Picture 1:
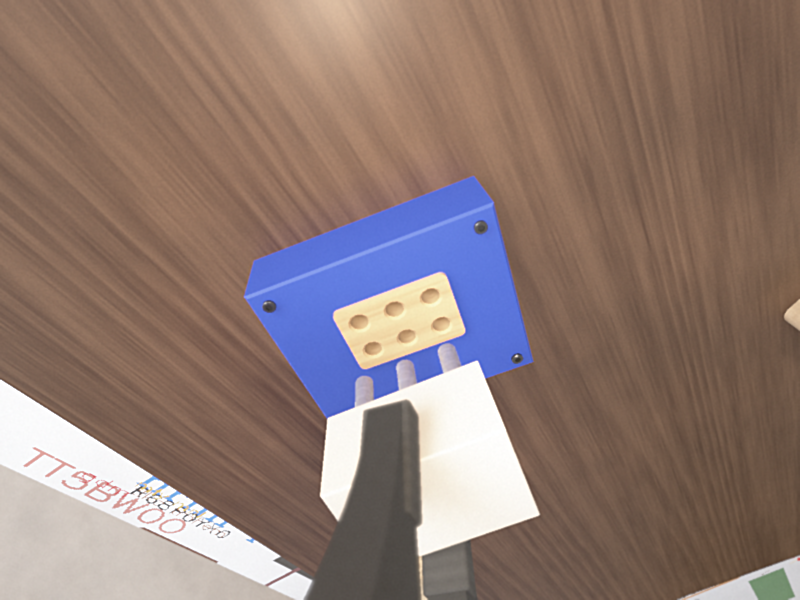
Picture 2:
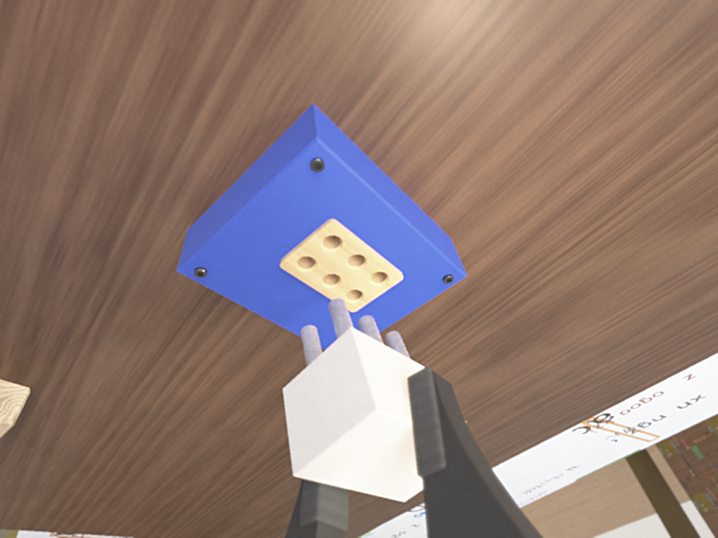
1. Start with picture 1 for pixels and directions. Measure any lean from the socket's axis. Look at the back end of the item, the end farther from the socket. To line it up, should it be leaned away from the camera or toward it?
Away
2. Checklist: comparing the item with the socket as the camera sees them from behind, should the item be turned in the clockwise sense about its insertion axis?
Yes
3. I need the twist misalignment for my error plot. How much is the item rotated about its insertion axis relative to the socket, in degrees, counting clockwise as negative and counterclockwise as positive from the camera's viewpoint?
2°
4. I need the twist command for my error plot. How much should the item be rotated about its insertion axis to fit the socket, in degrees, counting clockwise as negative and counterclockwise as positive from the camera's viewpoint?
-2°
